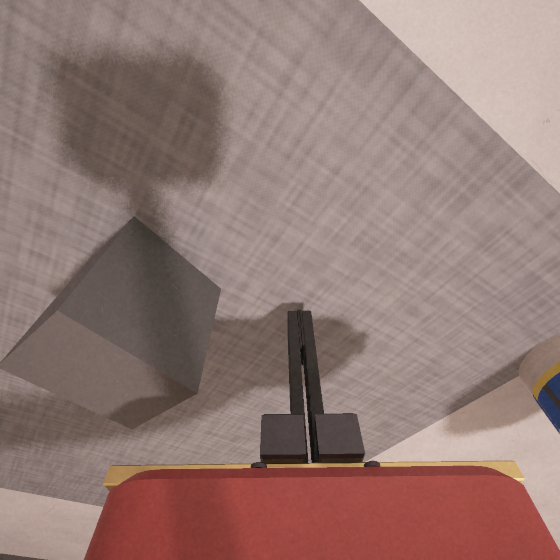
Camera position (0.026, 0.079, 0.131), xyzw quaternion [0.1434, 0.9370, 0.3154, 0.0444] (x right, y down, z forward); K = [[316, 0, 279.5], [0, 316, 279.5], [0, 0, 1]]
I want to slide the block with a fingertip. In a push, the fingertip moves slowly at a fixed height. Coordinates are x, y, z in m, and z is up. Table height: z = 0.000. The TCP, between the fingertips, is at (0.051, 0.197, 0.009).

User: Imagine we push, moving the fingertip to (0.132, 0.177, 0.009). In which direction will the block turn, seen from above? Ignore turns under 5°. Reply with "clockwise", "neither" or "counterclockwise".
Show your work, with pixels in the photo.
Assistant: The push goes from (298, 320) to (146, 327).
In the photo, it goes mostly left.
The center of mass is at (133, 319). Projected to the push's height, it's at (149, 287).
The push's line passes below the center of mass.
Pushing left, below the center of mass, turns it clockwise.
Answer: clockwise
